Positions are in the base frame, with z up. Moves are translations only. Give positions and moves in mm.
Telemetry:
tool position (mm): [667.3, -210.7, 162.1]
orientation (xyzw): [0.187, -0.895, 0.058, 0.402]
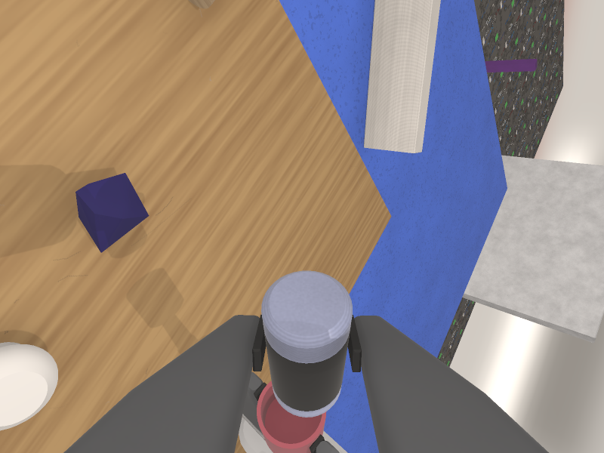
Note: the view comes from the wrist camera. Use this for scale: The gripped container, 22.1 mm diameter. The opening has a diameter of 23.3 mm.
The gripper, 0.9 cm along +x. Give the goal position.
[676.3, -210.7, 162.1]

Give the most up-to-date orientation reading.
[0.187, -0.895, 0.058, 0.402]
